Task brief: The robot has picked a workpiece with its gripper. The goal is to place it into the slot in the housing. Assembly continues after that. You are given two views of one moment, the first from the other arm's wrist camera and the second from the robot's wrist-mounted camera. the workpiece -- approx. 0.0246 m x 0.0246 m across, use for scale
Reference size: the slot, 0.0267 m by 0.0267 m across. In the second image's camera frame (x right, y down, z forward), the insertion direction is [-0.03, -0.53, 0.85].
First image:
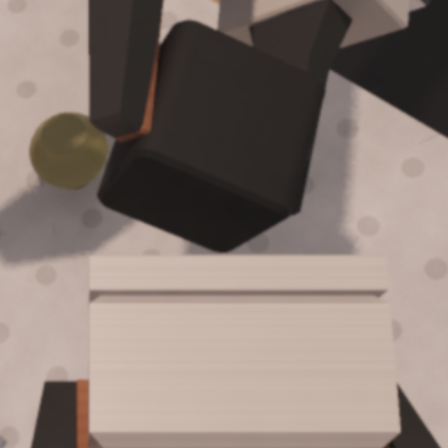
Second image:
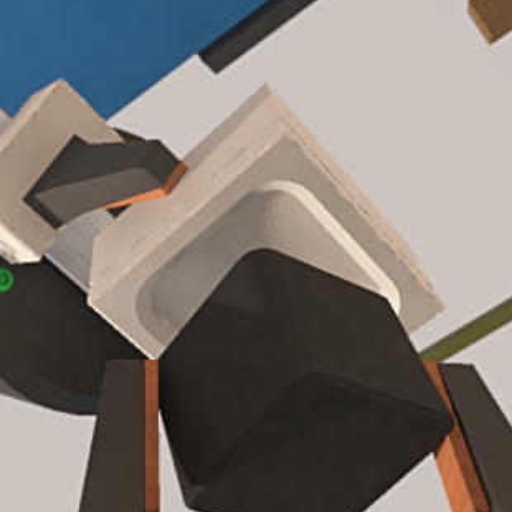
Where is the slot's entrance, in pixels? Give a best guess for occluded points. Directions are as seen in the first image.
(214, 297)

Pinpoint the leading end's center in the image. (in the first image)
(185, 209)

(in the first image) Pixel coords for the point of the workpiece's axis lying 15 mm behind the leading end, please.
(213, 121)

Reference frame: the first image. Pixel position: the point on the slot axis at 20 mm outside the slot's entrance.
(210, 170)

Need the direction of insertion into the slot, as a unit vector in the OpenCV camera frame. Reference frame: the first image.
[0.00, 0.98, -0.20]

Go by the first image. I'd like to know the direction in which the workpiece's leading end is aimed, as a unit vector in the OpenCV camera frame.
[-0.30, 0.94, -0.16]

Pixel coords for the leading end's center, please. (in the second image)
(268, 337)

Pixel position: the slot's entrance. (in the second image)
(268, 307)

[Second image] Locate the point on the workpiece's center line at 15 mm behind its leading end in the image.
(304, 425)

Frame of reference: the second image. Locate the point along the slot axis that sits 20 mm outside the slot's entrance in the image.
(286, 384)

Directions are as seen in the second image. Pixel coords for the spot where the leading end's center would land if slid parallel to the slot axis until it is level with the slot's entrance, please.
(257, 285)

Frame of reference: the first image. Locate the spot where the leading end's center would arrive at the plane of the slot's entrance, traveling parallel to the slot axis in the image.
(188, 300)

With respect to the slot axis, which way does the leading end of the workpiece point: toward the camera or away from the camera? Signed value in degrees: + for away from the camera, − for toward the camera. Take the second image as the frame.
-16

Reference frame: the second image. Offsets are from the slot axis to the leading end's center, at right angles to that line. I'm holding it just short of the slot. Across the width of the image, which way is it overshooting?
To the left.

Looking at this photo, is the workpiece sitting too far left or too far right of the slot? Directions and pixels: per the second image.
It's sitting too far left.

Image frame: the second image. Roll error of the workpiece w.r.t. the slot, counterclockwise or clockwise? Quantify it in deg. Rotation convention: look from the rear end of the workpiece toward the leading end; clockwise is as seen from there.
15 degrees counterclockwise

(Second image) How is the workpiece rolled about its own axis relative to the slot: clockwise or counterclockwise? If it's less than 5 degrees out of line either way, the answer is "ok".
counterclockwise

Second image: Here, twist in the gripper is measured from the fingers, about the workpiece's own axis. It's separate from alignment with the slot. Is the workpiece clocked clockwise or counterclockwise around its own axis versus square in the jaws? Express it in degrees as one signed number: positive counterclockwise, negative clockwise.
-32

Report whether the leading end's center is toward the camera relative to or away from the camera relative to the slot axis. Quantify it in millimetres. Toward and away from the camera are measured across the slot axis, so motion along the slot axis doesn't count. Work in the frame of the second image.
4 mm toward

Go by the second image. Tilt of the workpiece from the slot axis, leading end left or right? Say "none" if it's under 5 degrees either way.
left

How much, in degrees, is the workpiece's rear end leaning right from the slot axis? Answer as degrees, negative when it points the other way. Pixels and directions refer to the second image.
7
